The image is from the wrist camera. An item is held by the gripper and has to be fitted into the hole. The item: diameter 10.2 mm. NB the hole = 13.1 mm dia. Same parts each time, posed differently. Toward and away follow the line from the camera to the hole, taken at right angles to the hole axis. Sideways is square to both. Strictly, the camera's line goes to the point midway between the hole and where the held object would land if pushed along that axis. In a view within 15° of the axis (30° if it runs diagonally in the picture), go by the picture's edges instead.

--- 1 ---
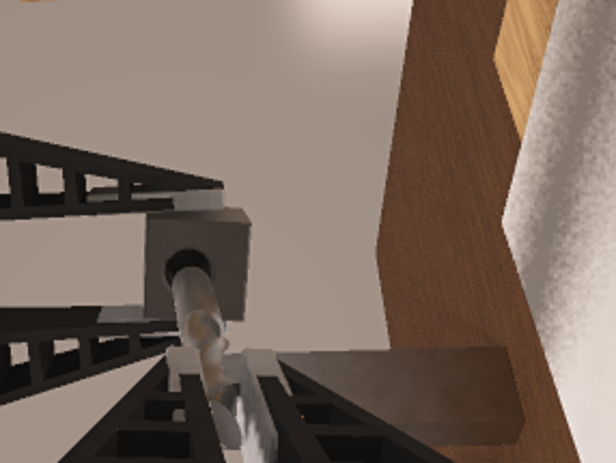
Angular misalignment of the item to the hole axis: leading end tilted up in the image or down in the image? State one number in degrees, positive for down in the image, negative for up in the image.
0.0
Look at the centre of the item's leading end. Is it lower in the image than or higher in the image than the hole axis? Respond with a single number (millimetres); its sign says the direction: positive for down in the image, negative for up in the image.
0
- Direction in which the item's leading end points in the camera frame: [-0.04, -0.36, 0.93]
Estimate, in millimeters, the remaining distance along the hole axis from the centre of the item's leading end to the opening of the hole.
Can't tell exactly when looking along the axis: about 0 to 22 mm. A side view would help.

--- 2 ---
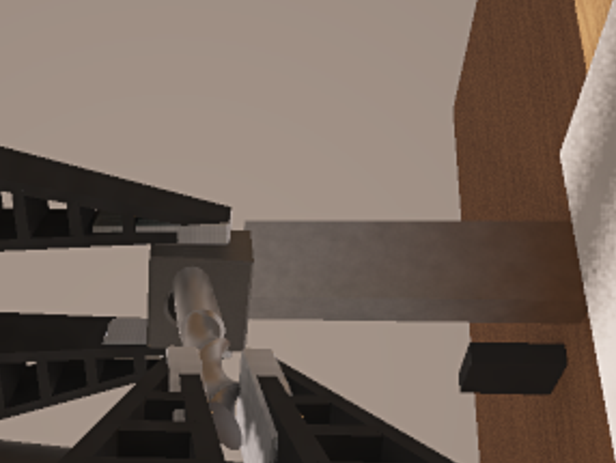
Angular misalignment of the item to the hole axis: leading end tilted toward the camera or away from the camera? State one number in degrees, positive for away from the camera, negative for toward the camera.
9.5
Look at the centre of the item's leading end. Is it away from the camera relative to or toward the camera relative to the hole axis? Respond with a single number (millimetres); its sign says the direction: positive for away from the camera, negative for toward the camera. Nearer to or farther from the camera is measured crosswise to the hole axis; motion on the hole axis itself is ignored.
-12
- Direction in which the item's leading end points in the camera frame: [-0.04, -0.36, 0.93]
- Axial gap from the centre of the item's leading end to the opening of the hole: 11 mm

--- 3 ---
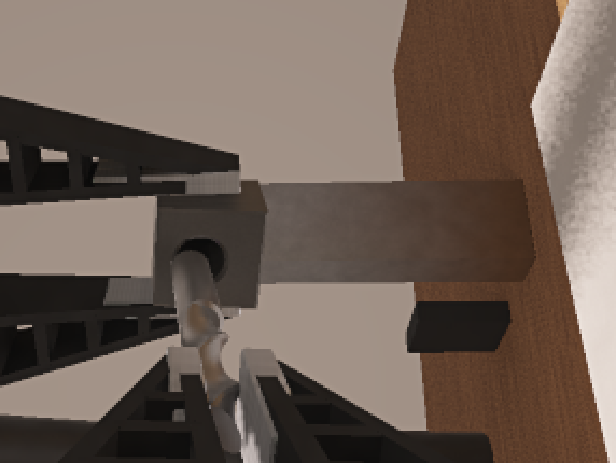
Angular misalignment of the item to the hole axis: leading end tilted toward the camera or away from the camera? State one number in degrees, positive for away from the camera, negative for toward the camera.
8.1
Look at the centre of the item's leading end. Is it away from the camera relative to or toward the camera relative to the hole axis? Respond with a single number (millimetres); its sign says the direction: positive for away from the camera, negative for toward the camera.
0
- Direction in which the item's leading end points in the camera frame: [-0.04, -0.41, 0.91]
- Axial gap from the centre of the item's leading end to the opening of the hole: 3 mm

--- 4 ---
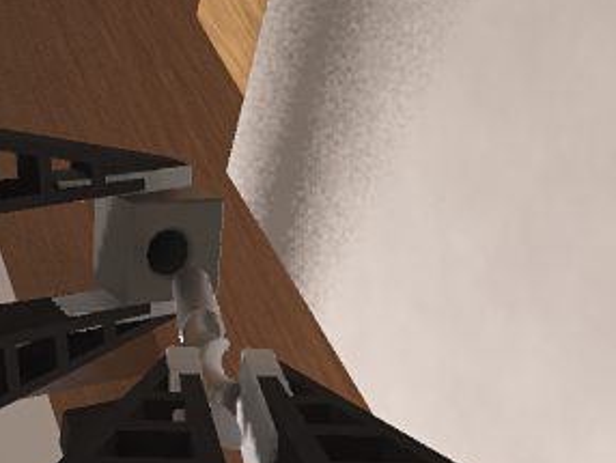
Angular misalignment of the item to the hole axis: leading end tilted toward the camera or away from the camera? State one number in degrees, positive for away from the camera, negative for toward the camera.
23.6
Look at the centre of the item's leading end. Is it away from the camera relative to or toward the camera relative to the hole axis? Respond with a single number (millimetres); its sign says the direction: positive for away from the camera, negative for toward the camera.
3
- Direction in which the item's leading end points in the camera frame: [-0.04, -0.36, 0.93]
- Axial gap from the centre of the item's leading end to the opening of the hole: 13 mm

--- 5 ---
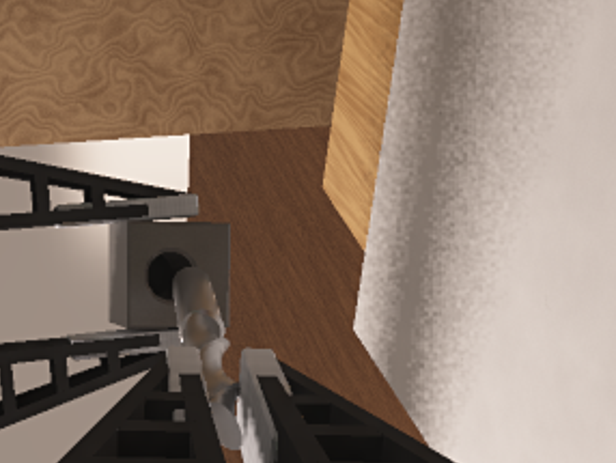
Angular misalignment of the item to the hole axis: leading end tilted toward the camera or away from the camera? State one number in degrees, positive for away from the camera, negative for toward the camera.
12.1
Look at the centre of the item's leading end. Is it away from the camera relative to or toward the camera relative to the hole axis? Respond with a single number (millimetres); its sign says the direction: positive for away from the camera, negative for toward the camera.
4
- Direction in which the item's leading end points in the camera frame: [-0.04, -0.36, 0.93]
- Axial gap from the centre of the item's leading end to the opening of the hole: 4 mm
